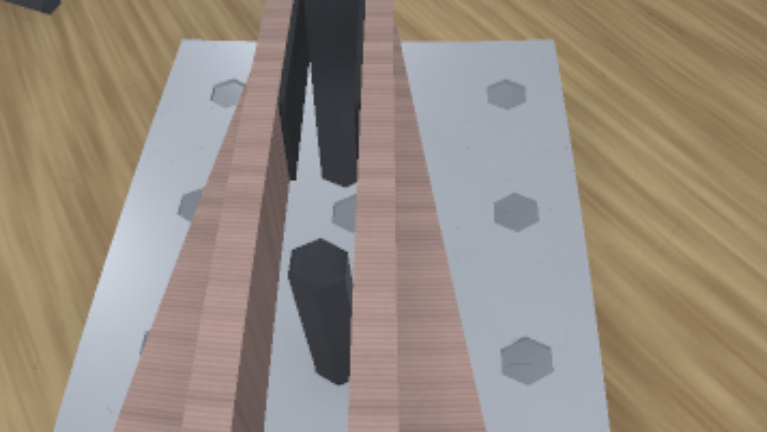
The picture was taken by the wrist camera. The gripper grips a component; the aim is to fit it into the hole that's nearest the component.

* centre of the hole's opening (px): [354, 213]
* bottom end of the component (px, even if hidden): [344, 169]
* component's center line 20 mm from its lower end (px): [339, 95]
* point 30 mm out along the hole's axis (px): [341, 117]

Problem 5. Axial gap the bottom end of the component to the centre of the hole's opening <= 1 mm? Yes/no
no
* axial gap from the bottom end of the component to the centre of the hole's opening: 20.5 mm
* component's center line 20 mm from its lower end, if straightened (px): [334, 95]
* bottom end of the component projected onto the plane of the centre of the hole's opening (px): [353, 231]

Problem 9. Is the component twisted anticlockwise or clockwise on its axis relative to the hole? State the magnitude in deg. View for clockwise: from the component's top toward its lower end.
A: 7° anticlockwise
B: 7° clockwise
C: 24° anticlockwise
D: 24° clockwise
A

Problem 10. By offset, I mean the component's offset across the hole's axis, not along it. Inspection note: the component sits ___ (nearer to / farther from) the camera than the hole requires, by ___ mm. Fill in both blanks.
Nearer to, 4.6 mm

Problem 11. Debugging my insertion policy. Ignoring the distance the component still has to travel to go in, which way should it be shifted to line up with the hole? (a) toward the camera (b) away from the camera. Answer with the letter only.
b

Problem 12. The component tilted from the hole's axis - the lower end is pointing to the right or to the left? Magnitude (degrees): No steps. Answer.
2° left
